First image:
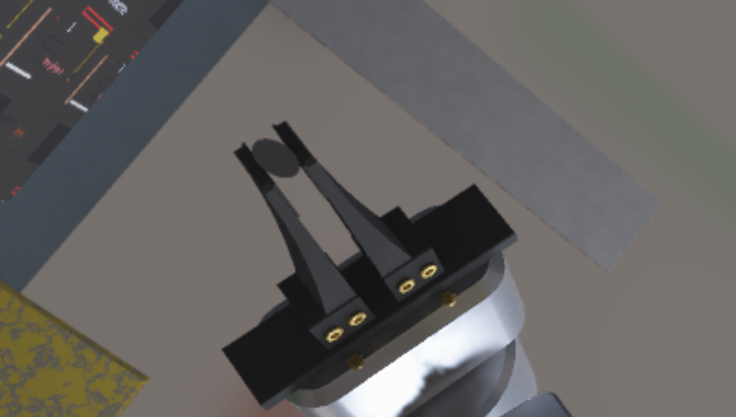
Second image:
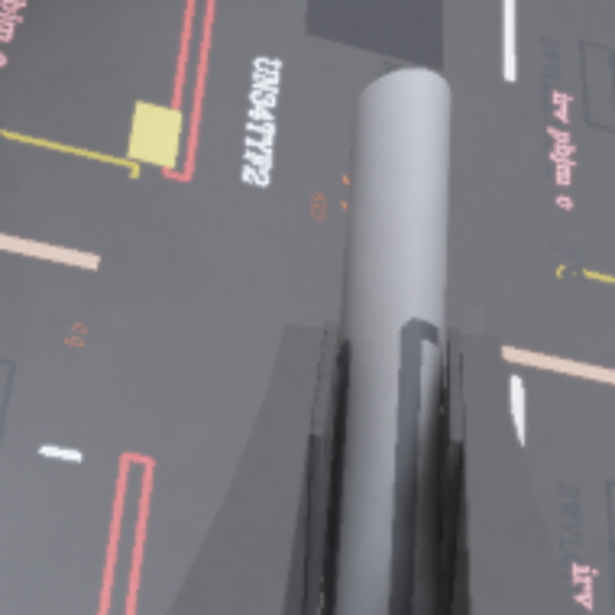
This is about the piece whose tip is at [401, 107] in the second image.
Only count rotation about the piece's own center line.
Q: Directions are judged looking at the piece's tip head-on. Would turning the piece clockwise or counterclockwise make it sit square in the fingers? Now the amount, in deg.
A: Clockwise, 21°
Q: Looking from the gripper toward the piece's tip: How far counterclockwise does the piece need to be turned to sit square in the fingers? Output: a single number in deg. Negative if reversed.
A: 21
